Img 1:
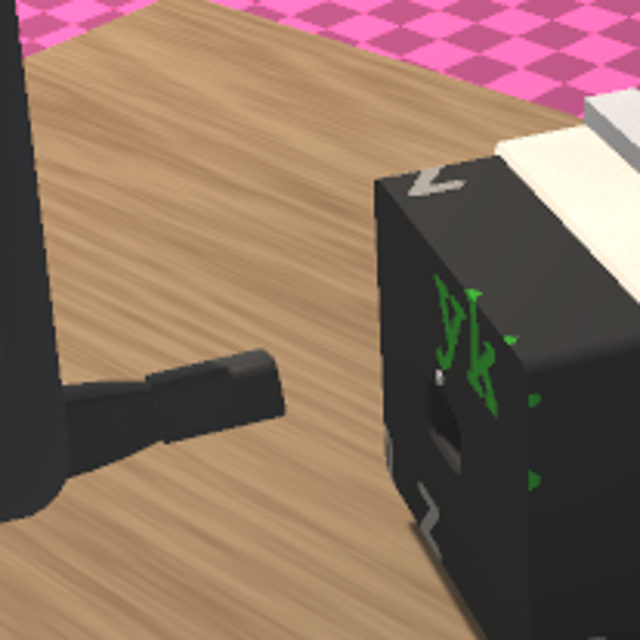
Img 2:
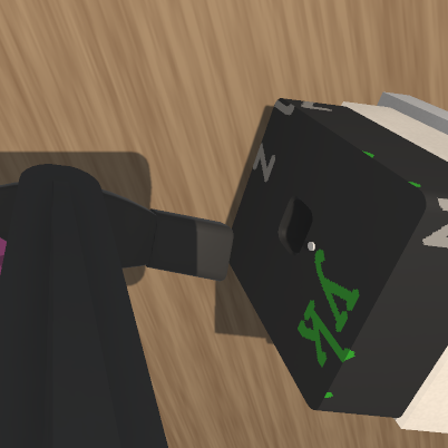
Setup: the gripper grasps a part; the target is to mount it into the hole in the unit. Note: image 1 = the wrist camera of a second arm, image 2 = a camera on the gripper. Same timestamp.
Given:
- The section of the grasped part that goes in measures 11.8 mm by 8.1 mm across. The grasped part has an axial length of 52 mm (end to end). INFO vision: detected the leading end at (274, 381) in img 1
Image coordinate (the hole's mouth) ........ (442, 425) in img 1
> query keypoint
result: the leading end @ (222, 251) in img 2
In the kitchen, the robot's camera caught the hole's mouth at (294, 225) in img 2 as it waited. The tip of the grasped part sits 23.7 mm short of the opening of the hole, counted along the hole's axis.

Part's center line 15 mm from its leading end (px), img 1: (165, 406)
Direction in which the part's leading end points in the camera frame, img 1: [0.97, -0.21, 0.14]
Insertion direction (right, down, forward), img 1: [0.96, -0.19, 0.22]
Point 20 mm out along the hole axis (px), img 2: (216, 216)
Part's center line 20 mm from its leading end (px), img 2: (133, 233)
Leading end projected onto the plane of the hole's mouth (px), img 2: (326, 262)
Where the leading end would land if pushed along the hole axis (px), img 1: (440, 344)
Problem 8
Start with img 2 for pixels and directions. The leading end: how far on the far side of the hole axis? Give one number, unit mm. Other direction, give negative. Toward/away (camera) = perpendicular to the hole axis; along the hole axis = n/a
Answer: -11
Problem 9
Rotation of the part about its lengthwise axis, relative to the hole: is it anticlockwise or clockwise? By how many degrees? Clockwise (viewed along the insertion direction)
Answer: 23 degrees anticlockwise
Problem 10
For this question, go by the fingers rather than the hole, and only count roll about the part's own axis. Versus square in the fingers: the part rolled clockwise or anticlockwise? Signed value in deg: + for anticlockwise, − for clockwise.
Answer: +22
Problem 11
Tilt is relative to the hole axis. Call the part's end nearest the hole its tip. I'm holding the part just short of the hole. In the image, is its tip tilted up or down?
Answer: Down
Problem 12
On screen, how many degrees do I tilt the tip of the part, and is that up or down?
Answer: 4°, up
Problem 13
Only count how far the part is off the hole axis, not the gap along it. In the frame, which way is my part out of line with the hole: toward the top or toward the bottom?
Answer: bottom
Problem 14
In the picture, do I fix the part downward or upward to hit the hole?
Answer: Fix it upward in the picture.
